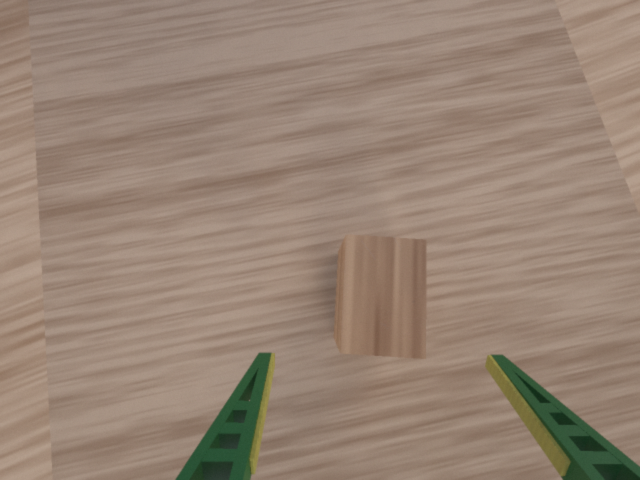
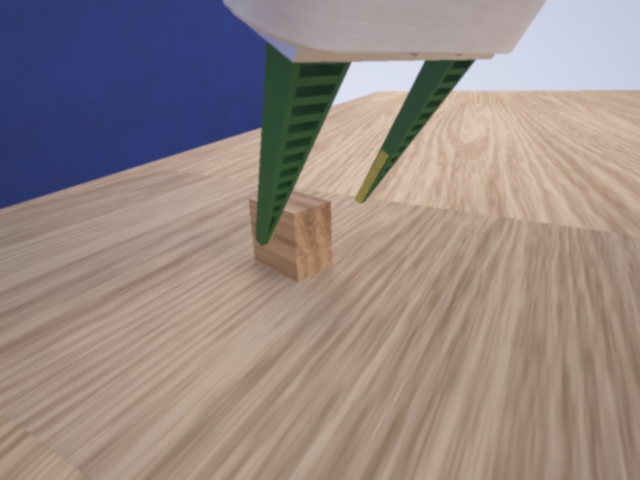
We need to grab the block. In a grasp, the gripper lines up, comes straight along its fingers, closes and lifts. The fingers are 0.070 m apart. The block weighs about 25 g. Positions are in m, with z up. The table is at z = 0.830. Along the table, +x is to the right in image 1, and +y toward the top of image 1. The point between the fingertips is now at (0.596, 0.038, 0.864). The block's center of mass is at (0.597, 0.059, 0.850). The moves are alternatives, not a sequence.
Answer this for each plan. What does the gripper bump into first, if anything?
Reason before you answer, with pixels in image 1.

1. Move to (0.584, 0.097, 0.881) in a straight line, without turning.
Path of the gripper's tip: (380, 359) to (346, 171)
Height above the table: 0.034 m to 0.051 m
Nothing is in the way.
Answer: Nothing

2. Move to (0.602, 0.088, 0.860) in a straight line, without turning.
Path of the gripper's tip: (380, 359) to (391, 217)
Height above the table: 0.034 m to 0.030 m
Nothing is in the way.
Answer: Nothing

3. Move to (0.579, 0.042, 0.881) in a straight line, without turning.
Path of the gripper's tip: (380, 359) to (332, 356)
Height above the table: 0.034 m to 0.051 m
Nothing is in the way.
Answer: Nothing
